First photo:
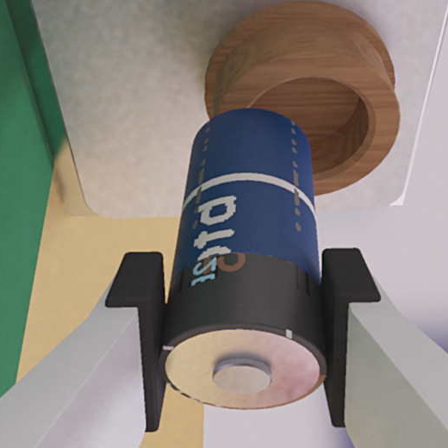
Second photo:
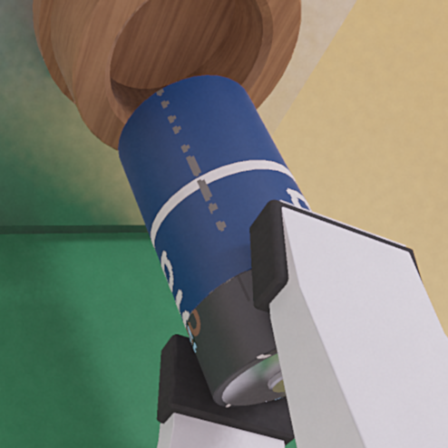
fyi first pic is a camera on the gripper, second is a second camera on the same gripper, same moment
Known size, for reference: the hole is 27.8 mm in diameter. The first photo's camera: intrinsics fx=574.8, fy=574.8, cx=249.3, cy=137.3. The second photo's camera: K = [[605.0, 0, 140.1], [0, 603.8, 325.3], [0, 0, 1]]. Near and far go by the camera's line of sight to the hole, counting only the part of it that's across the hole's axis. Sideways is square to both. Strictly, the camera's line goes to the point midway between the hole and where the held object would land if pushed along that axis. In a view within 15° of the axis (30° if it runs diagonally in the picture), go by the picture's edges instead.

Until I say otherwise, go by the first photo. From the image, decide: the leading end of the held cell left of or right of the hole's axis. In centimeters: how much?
left, 1.27 cm

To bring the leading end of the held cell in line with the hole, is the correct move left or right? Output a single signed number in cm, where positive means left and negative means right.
-1.27

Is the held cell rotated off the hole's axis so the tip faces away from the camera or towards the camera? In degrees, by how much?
away, 1°

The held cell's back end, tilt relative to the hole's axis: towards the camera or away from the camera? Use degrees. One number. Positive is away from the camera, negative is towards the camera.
-1

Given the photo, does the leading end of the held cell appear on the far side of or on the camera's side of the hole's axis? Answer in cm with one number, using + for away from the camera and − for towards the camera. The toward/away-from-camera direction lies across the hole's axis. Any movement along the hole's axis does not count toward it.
0.22

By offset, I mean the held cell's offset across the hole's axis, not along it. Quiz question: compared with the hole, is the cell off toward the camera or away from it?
Away from it

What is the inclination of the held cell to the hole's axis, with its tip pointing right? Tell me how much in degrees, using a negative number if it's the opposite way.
4

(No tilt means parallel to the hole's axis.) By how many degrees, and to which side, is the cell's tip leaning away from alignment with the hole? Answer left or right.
4 degrees, right
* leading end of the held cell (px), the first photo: [250, 154]
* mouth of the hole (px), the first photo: [306, 133]
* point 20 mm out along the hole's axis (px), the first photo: [319, 199]
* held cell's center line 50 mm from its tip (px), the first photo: [242, 372]
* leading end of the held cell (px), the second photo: [184, 132]
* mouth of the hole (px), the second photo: [190, 63]
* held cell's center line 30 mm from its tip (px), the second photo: [245, 263]
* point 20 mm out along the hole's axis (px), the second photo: [238, 143]
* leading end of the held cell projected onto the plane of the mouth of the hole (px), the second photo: [180, 125]
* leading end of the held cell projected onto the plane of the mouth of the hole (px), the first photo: [250, 147]

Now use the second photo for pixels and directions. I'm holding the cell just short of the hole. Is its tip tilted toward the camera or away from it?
Toward the camera.
